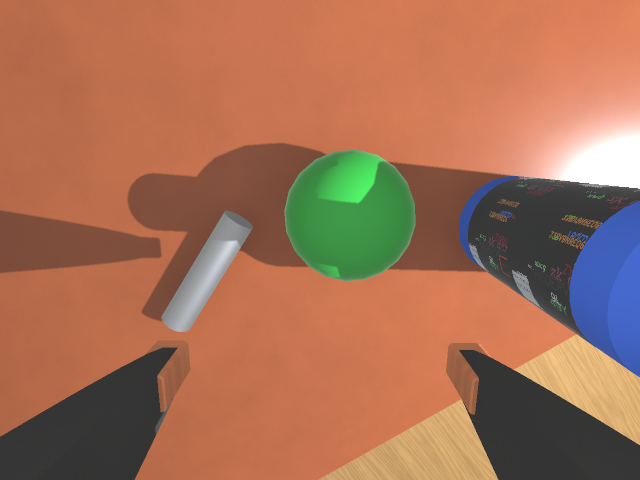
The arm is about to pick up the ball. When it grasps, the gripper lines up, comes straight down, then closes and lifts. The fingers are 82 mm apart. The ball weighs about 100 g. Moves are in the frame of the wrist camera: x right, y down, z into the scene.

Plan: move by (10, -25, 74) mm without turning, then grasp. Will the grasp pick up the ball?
No

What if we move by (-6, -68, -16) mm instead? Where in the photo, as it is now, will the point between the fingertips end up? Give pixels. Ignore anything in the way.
(294, 131)

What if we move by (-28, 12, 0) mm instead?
(229, 394)

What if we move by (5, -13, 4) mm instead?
(334, 313)

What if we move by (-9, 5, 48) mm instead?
(298, 334)
